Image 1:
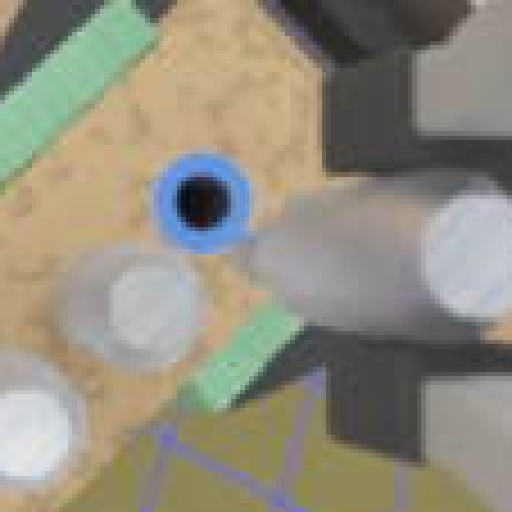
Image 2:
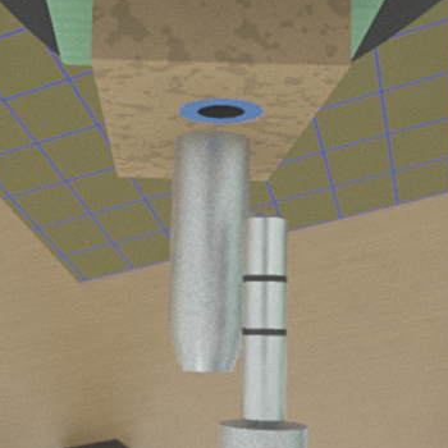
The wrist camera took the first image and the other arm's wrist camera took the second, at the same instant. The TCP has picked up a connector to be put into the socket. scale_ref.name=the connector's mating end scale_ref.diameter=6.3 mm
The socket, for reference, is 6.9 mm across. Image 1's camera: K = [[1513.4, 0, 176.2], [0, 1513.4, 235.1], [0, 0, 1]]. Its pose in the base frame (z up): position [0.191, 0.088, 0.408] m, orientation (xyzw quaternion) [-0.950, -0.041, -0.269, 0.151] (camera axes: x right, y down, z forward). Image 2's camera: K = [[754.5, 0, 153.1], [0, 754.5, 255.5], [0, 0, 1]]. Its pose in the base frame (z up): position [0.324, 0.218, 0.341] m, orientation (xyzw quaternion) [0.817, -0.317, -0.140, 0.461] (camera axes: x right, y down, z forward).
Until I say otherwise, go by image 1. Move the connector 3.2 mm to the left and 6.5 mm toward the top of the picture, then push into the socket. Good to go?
Yes. It's already straight, so go ahead.
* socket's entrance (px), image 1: (202, 202)
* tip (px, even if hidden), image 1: (255, 256)
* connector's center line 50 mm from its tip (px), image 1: (397, 256)
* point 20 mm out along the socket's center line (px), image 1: (237, 194)
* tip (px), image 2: (265, 214)
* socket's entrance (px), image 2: (221, 111)
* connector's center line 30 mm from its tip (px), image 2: (263, 424)
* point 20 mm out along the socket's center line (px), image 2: (218, 249)
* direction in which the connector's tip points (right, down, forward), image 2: [0.02, -0.99, 0.10]
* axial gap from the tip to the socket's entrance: 14.4 mm
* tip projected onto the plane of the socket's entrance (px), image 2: (266, 117)
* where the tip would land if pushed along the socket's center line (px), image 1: (229, 257)

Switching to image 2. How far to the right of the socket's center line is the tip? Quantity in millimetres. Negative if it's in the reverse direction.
6.6

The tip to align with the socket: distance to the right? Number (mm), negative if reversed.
-6.6
